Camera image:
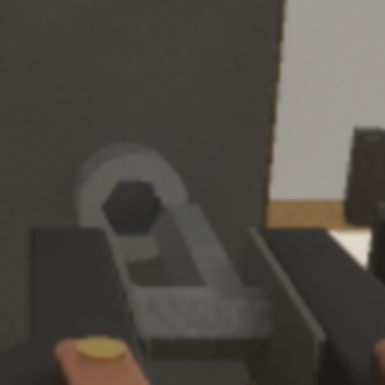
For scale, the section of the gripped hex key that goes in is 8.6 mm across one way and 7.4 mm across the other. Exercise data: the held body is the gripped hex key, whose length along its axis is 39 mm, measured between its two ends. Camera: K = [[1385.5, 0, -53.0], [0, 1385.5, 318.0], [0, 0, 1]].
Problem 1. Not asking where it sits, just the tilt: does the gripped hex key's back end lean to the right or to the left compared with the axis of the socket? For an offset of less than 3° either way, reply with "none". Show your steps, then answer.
Leading end at [179, 228]
30 mm back along its center line: [219, 308]
If it were straight, that would be at [216, 282]
The difference has a component of 4.7 px to the right
At about 8.52 px/mm, that's 4.7 / 8.52 = 0.6 mm
Its back end leans asin(0.6 / 30) = 1° that way, so its leading end points to the left
Final answer: none

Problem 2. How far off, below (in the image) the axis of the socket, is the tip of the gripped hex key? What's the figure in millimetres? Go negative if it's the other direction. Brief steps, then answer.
Leading end at [179, 228], socket at [133, 208]
Gap along the axis ≈ 12.1 mm
Pushed straight in, it lands at [168, 211]
Its miss has a component of 2.8 px toward the bottom of the picture
Scale that way ≈ 6.72 px/mm
Offset = 2.8 / 6.72 = 0.4 mm
Final answer: 0.4

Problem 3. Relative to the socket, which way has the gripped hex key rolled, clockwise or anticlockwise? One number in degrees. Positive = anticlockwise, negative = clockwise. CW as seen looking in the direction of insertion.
1

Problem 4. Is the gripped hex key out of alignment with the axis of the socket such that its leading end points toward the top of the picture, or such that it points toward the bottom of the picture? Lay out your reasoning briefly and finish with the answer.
Leading end at [179, 228]
30 mm back along its center line: [219, 308]
If it were straight, that would be at [216, 282]
The difference has a component of 27.2 px toward the bottom of the picture
At about 8.22 px/mm, that's 27.2 / 8.22 = 3.3 mm
Its back end leans asin(3.3 / 30) = 6° that way, so its leading end points toward the top of the picture
Final answer: Up

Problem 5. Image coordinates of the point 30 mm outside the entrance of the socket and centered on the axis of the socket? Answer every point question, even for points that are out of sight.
[159, 255]
